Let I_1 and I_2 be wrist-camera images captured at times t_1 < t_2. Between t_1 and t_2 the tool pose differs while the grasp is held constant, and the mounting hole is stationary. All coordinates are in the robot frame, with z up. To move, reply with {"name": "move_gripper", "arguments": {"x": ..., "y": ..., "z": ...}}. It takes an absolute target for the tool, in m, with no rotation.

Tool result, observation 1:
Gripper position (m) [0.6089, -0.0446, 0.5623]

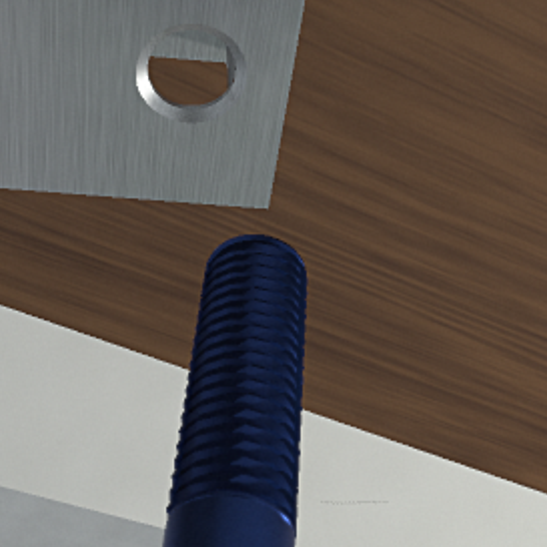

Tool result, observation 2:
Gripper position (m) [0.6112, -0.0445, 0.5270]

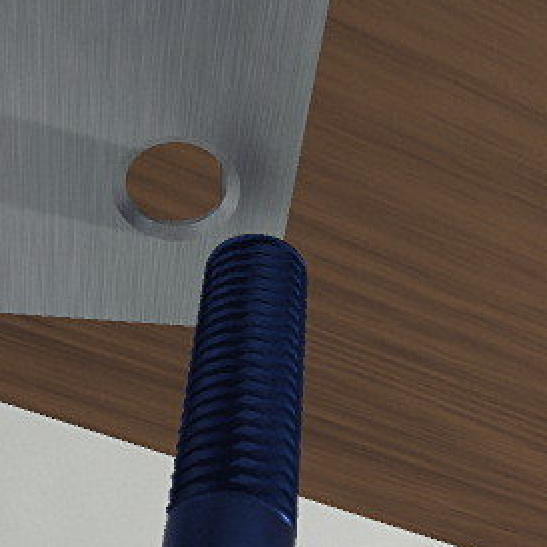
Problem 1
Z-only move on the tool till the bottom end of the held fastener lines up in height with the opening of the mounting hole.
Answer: {"name": "move_gripper", "arguments": {"x": 0.6112, "y": -0.0445, "z": 0.5149}}
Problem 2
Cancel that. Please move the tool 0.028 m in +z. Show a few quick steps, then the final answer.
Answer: Now at [0.6112, -0.0445, 0.5270]
Move by [0.0000, 0.0000, 0.0280]
x: 0.6112 + 0.0000 = 0.6112
y: -0.0445 + 0.0000 = -0.0445
z: 0.5270 + 0.0280 = 0.5550
=> {"name": "move_gripper", "arguments": {"x": 0.6112, "y": -0.0445, "z": 0.5550}}
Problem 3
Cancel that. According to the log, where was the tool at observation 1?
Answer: [0.6089, -0.0446, 0.5623]
